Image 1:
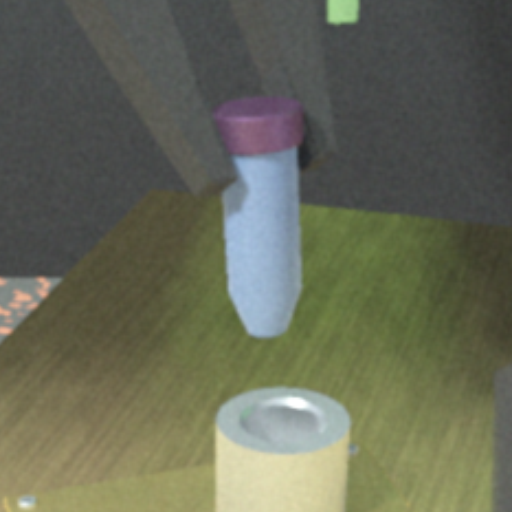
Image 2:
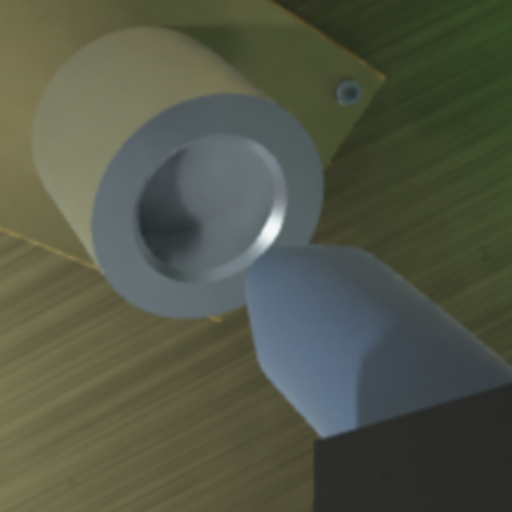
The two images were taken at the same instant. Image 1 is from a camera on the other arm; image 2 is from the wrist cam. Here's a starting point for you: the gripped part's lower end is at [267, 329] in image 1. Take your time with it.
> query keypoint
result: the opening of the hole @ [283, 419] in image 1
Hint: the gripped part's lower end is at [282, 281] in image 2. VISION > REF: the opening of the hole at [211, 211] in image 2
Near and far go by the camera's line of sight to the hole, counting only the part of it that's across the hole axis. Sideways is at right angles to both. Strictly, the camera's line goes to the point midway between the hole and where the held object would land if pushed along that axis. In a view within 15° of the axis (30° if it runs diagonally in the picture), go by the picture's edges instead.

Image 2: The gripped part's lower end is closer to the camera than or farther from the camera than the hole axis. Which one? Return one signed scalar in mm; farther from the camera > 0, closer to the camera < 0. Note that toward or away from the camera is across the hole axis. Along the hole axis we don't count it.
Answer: -4.3
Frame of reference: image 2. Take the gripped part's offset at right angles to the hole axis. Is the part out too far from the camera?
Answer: No
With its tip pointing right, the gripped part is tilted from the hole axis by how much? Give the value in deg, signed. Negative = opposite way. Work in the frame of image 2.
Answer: -5
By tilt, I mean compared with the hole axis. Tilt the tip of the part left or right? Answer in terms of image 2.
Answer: Right
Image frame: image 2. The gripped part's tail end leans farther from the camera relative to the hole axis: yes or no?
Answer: no
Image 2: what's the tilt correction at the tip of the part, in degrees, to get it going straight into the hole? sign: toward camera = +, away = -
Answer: +4°
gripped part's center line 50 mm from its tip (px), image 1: [256, 115]
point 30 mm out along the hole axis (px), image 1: [286, 307]
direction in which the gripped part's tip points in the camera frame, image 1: [0.09, 0.88, 0.47]
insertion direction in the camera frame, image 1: [0.03, 0.84, 0.55]
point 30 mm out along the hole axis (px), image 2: [319, 338]
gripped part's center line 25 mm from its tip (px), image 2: [405, 396]
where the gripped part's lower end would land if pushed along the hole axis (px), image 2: [197, 186]
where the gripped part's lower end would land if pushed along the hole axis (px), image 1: [265, 417]
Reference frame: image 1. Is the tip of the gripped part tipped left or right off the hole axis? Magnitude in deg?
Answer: right, 4 degrees
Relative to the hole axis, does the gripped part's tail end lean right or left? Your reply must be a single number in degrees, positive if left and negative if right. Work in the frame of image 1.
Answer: 4
